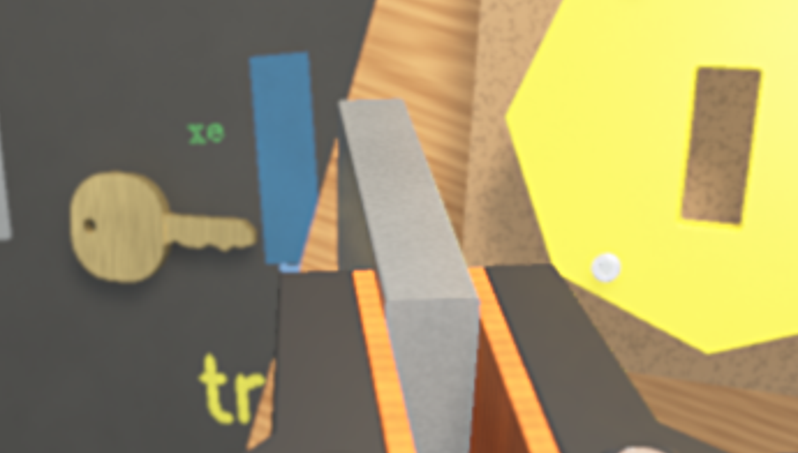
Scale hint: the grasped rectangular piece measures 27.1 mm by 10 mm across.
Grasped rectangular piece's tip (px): (369, 183)
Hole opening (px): (718, 149)
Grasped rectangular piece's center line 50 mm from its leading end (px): (413, 354)
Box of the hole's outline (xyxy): [677, 66, 761, 231]
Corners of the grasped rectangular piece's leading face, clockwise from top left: (337, 100), (404, 98), (398, 260), (336, 261)
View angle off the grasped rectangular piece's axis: 24.5°
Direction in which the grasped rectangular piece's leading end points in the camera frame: [-0.01, -0.49, 0.87]

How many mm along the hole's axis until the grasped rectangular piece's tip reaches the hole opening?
Hard to tell when looking along the axis: about 37 to 60 mm. A look from the side would settle it.
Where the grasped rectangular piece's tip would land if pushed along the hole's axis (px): (451, 153)
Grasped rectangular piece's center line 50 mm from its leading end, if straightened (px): (229, 234)

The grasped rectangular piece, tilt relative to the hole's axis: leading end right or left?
Left

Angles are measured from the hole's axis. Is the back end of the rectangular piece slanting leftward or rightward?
It slants rightward.

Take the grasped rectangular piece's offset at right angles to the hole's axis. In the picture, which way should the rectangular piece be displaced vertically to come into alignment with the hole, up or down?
Up

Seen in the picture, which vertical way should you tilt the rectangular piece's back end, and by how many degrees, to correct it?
Up, 16.1°
